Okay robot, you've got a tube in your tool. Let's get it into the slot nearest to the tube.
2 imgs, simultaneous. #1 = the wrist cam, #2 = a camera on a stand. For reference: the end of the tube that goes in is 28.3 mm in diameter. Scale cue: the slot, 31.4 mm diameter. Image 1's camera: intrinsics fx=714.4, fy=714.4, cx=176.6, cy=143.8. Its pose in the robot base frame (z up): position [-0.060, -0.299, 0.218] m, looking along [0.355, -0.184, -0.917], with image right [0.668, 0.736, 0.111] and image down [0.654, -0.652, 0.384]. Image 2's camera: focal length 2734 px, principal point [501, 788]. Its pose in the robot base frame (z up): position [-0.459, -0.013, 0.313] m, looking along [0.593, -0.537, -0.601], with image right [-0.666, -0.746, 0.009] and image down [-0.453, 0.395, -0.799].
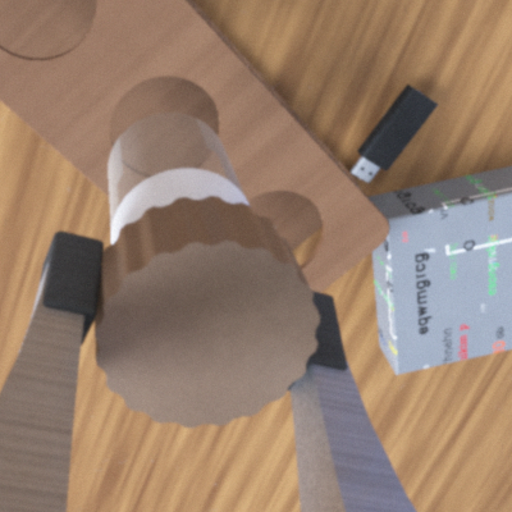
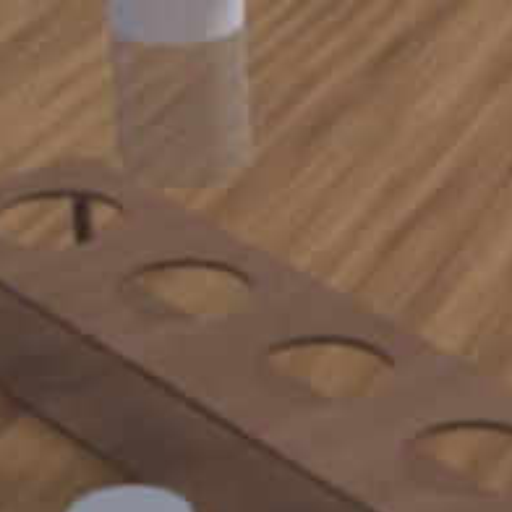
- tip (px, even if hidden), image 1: [167, 166]
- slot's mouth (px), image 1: [165, 129]
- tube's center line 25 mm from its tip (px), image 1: [179, 216]
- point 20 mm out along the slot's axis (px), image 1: [173, 157]
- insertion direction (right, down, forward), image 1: [-0.11, -0.38, 0.92]
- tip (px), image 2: [185, 161]
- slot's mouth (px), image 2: [183, 289]
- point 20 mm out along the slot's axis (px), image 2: [177, 208]
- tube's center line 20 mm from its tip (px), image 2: [179, 73]
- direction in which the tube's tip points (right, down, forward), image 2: [-0.01, 0.80, 0.60]
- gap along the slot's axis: 33 mm
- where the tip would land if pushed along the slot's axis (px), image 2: [193, 296]
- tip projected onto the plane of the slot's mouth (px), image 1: [155, 118]
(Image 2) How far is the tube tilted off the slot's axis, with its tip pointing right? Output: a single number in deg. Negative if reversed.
0
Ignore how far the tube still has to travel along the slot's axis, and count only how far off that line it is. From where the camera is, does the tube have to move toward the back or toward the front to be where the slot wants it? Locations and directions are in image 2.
back
